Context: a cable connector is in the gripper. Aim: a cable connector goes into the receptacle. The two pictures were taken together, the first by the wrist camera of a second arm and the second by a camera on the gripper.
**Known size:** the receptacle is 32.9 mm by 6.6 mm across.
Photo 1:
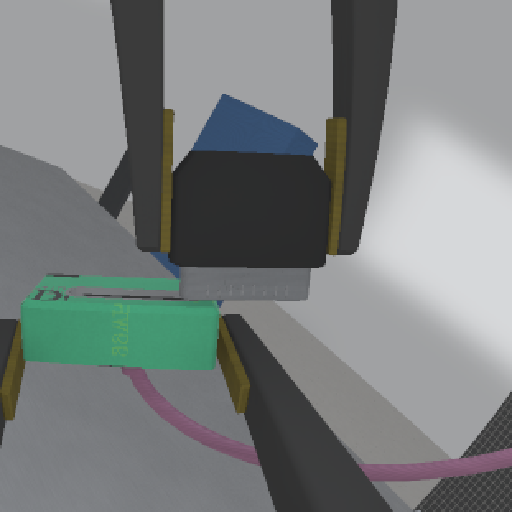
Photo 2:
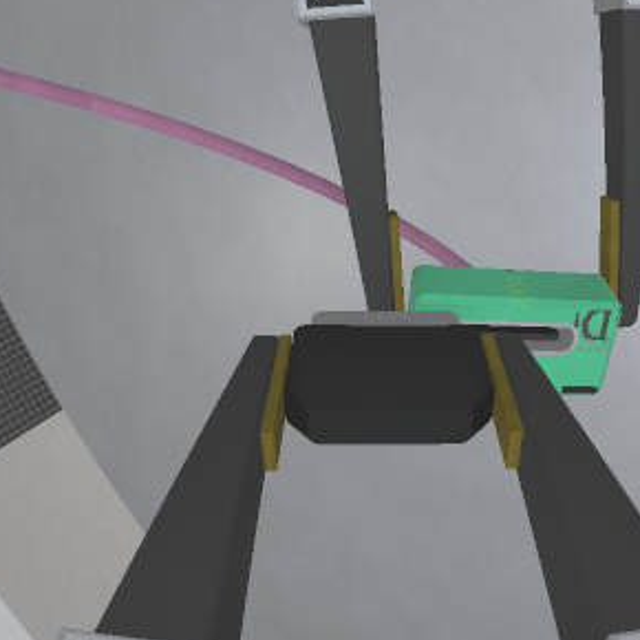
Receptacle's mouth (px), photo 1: (133, 294)
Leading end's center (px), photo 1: (244, 297)
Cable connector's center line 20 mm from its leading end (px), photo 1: (249, 216)
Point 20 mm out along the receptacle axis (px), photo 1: (135, 216)
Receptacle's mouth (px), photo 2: (505, 337)
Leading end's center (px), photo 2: (385, 323)
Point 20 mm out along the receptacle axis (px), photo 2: (522, 389)
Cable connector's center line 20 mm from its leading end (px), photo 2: (388, 377)
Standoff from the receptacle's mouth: 1 mm
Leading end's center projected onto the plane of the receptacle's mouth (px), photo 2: (385, 320)
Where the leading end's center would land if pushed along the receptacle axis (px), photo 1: (244, 301)

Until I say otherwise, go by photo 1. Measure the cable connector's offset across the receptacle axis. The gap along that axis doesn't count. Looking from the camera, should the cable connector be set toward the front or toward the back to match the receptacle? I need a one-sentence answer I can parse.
It should be set toward the back.

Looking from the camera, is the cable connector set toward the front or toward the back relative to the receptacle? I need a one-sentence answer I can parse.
It is set toward the front.

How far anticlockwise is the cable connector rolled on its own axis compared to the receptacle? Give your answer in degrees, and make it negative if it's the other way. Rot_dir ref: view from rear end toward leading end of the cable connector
3

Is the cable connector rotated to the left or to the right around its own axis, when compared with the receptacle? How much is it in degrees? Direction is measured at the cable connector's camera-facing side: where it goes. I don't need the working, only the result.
Right, 3 deg

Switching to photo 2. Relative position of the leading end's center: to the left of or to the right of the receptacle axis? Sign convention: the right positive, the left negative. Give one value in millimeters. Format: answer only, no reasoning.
-26

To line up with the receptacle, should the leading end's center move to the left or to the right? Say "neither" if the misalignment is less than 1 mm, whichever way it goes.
Right
